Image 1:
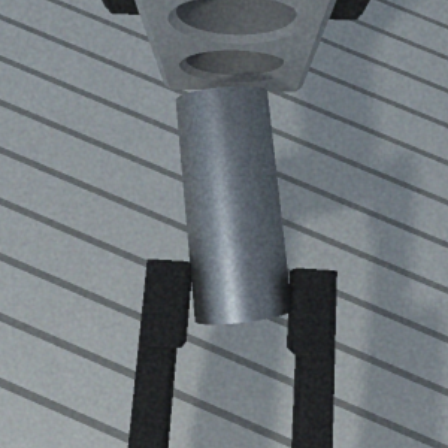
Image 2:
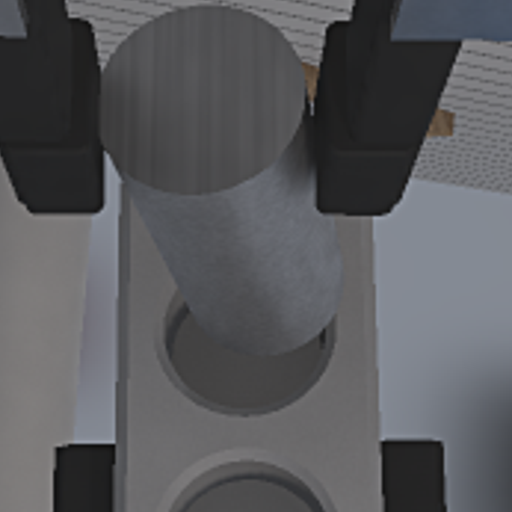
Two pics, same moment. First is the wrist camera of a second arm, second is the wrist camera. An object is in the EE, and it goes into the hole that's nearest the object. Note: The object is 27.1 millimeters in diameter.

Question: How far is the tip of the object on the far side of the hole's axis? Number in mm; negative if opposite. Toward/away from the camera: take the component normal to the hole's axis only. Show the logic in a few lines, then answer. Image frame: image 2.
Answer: Image 2: tip at (264, 280), hole at (244, 326)
Image 1: tip at (221, 96), hole at (234, 67)
Let g be the gap along the axis, d the offset away from image 2's camera, and s the offset to the right in image 2
s ≈ 4.0 mm
In image 2 it looks 7.5 mm out along the axis: 0.28 g + 0.96 d - 0.03 s = 7.5
In image 1 it looks 8.5 mm out along the axis: 0.96 g + 0.29 d + 0.01 s = 8.5
Solving: g = 7.0 mm, d = 5.9 mm
Answer: +5.9

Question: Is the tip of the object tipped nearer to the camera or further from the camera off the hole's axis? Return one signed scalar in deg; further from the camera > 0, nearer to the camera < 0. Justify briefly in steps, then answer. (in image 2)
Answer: If it were straight, the object would be seen about 18° from end-on
It's seen about 23° from end-on
Its back end leans 23 - 18 = 5° further from the camera, so its tip points nearer to the camera
Answer: -5

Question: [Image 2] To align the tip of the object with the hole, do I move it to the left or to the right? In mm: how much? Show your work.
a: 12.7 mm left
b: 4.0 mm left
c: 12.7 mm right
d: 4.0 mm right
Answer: Tip at (264, 280), hole at (244, 326)
Gap along the axis ≈ 7.1 mm
Pushed straight in, it lands at (265, 293)
Its miss has a component of 22.8 px to the right
Scale that way ≈ 5.76 px/mm
Offset = 22.8 / 5.76 = 4.0 mm
Answer: b

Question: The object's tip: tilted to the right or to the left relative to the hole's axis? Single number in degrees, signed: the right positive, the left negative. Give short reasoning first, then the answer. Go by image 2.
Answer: Tip at (264, 280)
50 mm back along its center line: (215, 142)
If it were straight, that would be at (260, 162)
The difference has a component of 44.3 px to the left
At about 7.48 px/mm, that's 44.3 / 7.48 = 5.9 mm
Its back end leans asin(5.9 / 50) = 7° that way, so its tip points to the right
Answer: +7
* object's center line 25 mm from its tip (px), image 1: (230, 181)
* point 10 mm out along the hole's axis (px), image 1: (234, 101)
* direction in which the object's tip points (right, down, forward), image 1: [-0.11, -0.98, 0.19]
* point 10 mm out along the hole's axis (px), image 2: (242, 309)
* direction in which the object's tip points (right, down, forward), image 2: [0.13, 0.32, 0.94]
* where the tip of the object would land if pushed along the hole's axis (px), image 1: (222, 73)

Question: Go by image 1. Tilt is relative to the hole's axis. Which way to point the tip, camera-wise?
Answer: Away from the camera.

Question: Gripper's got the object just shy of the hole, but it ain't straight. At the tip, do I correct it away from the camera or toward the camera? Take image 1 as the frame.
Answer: Away

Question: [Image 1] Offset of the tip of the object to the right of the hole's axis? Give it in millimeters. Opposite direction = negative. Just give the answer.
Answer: -3.6

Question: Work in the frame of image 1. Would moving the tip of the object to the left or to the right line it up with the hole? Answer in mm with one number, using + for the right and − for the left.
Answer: +3.6
